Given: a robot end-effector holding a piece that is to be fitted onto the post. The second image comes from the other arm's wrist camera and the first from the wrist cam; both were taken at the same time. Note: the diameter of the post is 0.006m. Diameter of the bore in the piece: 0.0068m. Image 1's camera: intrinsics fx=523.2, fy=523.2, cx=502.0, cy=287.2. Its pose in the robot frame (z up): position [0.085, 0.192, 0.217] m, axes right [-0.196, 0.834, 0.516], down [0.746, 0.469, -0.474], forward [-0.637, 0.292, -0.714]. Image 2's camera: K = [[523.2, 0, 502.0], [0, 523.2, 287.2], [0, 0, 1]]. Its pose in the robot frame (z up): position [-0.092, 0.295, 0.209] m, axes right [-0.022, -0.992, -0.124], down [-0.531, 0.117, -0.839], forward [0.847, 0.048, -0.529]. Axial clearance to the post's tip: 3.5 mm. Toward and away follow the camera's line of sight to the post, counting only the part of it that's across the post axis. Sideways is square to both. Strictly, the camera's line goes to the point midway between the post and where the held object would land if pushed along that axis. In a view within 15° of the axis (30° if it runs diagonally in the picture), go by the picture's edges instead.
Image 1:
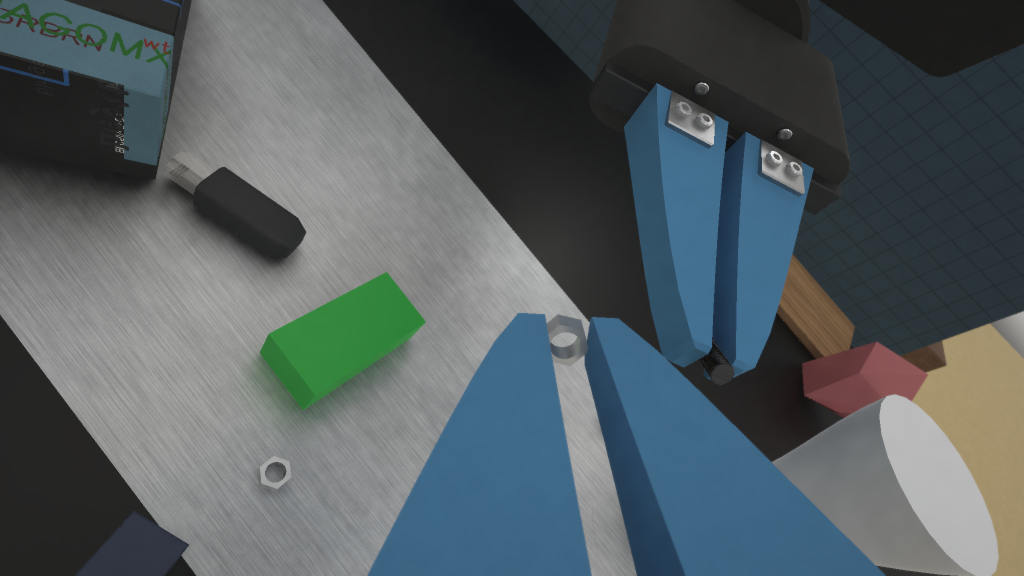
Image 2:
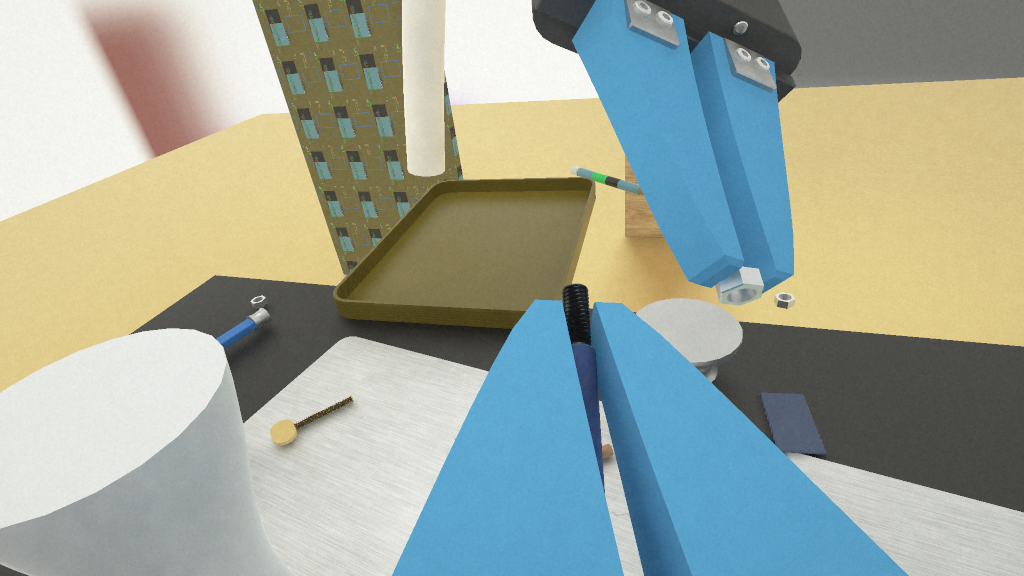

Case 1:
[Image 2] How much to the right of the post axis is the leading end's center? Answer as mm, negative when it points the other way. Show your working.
Leading end at (741, 295), post at (575, 289)
Gap along the axis ≈ 3.5 mm
Pushed straight on, it lands at (744, 308)
Its miss has a component of 165.0 px to the right
Scale that way ≈ 4.49 px/mm
Offset = 165.0 / 4.49 = 36.7 mm
=> +36.7
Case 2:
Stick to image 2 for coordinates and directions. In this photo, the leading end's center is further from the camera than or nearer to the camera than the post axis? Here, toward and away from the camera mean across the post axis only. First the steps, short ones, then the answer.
Image 2: leading end at (741, 295), post at (575, 289)
Image 1: leading end at (562, 334), post at (722, 374)
Let g be the gap along the axis, d the offset away from image 2's camera, and s the offset to the right in image 2
s ≈ 36.8 mm
In image 2 it looks -3.4 mm out along the axis: 0.87 g - 0.49 d + 0.09 s = -3.4
In image 1 it looks -24.6 mm across the axis (right is positive): -0.99 d - 0.13 s = -24.6
Solving: g = 3.6 mm, d = 20.0 mm
=> Further
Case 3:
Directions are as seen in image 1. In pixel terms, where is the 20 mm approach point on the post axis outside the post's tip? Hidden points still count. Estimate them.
(757, 426)
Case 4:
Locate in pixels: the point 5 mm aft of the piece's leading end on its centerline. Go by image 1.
(565, 345)
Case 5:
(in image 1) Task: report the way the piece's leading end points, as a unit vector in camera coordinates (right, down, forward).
[0.00, -0.42, 0.91]
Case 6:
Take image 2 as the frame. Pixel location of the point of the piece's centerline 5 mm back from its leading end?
(736, 278)
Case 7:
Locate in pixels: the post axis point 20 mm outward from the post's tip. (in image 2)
(571, 218)
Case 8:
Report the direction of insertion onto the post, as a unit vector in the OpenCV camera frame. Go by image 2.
[-0.03, 0.87, -0.50]
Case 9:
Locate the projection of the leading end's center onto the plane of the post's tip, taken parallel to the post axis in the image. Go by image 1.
(561, 327)
